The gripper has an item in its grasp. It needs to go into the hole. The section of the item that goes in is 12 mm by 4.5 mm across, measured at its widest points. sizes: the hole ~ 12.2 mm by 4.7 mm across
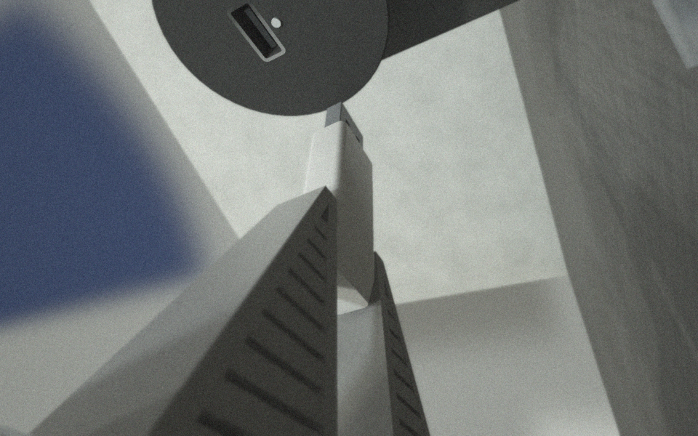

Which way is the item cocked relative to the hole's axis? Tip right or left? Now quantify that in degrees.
2° right
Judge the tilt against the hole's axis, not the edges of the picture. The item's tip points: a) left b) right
b
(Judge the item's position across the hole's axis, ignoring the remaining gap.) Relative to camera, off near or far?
Far
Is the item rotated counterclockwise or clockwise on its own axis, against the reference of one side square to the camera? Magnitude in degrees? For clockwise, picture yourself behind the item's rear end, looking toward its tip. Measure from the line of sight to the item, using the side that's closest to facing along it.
32° counterclockwise
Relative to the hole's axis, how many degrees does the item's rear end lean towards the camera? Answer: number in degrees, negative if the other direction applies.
+10
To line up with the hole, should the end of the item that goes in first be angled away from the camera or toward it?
toward
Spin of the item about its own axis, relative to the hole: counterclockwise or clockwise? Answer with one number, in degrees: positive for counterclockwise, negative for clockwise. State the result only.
+1
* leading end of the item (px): (345, 123)
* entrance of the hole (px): (257, 32)
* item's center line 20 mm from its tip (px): (342, 171)
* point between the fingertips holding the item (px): (333, 235)
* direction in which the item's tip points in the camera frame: [0.03, -0.71, 0.71]
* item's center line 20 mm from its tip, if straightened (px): (342, 182)
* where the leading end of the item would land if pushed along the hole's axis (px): (345, 116)
